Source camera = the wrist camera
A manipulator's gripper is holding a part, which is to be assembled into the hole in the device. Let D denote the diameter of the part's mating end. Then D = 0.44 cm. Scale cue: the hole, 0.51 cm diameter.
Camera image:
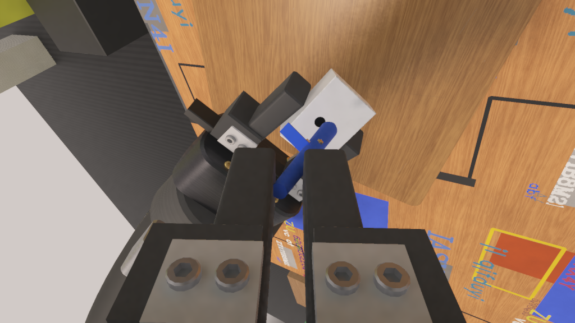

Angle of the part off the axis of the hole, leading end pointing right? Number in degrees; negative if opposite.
17
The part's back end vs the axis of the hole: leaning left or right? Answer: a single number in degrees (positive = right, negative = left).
-17
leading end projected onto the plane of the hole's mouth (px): [329, 120]
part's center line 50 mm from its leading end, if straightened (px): [352, 187]
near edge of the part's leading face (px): [329, 122]
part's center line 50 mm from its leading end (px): [295, 170]
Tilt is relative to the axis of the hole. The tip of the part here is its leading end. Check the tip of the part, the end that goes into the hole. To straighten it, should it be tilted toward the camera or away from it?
Toward the camera
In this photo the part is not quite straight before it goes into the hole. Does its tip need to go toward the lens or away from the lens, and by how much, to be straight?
Toward the lens, 11°
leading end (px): [331, 126]
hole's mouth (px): [319, 122]
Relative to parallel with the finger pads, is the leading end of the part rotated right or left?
right
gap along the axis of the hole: 7.5 mm
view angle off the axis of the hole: 21 degrees
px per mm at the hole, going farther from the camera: 2.1
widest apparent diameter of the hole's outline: 11 px
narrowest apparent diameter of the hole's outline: 10 px
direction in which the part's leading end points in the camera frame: [0.33, -0.36, 0.87]
